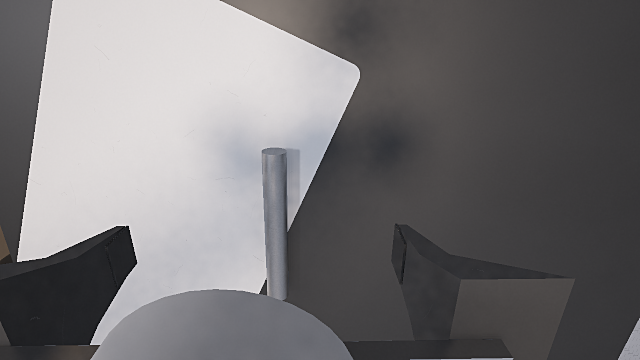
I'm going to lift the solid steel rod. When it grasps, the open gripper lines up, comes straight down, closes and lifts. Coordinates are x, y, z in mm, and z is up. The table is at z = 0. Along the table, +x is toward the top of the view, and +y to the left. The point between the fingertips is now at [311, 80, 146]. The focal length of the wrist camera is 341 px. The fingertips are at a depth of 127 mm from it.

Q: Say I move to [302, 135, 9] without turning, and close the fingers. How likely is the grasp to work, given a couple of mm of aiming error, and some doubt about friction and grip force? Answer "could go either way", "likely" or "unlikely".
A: unlikely

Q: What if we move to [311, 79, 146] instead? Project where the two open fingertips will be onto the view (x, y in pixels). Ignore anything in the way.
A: [135, 244] and [394, 242]

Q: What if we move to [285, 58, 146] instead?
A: [200, 299] and [439, 296]
